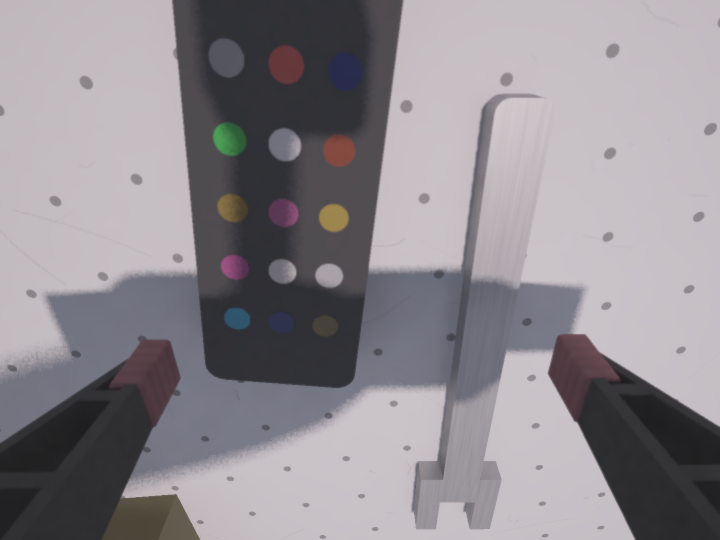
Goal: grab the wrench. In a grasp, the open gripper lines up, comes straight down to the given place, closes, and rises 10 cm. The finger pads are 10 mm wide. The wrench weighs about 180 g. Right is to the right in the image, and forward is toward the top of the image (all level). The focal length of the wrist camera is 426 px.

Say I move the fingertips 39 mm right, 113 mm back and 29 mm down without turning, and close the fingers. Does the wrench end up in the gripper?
Yes.

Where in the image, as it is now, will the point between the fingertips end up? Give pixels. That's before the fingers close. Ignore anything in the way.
(453, 517)

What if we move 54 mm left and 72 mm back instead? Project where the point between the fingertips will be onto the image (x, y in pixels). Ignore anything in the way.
(195, 531)

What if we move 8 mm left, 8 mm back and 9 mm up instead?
(328, 408)

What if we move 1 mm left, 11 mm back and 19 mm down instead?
(359, 342)
